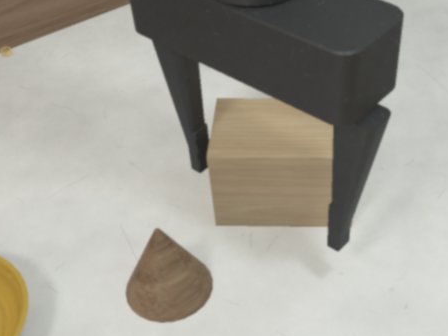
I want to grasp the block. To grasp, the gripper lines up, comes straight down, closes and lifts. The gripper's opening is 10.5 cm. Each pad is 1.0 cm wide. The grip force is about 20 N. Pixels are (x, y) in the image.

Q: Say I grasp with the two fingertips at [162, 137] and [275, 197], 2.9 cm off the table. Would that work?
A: No
